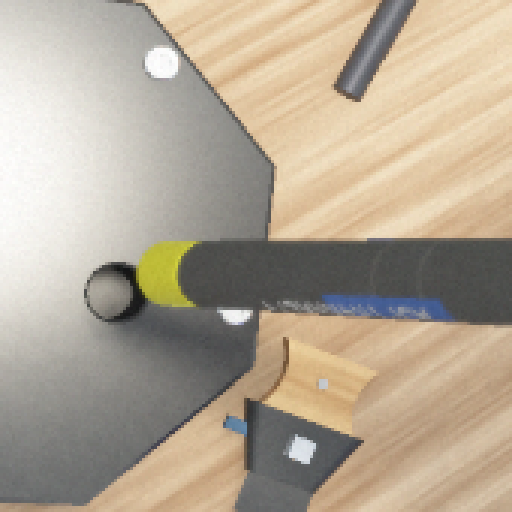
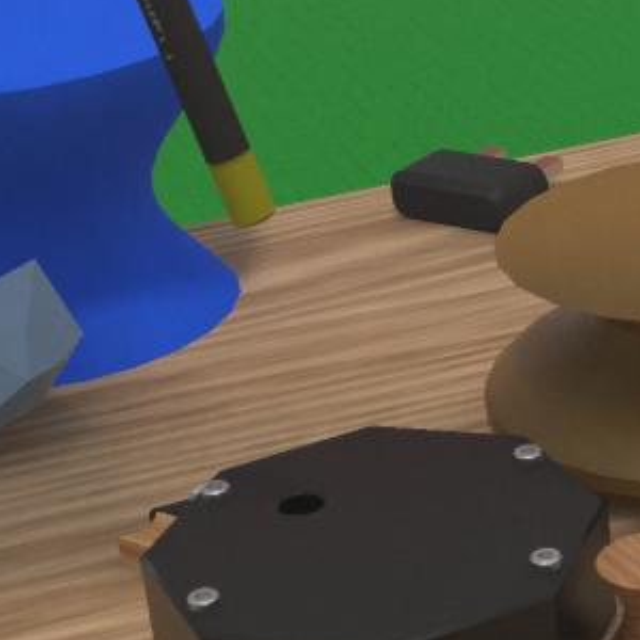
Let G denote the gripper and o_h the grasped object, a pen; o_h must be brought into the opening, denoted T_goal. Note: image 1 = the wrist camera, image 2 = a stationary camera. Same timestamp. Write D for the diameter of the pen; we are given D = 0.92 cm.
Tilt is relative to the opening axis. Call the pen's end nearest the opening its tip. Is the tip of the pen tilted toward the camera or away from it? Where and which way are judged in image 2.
toward
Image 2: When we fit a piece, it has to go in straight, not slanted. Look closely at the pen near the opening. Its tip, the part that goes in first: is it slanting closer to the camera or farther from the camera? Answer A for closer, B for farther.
A
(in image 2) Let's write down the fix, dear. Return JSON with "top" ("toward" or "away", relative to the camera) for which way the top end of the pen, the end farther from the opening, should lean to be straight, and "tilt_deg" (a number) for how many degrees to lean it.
{"top": "toward", "tilt_deg": 7}
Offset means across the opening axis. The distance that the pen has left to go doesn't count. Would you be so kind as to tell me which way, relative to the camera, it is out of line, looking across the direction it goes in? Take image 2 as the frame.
Toward the camera
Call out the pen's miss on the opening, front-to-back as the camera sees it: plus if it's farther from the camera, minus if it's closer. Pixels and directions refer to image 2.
-2.5 mm
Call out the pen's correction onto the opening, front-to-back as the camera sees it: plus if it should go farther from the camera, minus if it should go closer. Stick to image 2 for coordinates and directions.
+2.5 mm
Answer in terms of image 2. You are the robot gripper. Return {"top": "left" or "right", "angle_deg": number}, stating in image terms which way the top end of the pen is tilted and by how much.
{"top": "left", "angle_deg": 14}
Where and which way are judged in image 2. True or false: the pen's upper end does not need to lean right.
false
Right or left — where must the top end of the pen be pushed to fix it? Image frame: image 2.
It must be pushed to the right.
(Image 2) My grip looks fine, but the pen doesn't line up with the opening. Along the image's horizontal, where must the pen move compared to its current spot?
To the right of it.
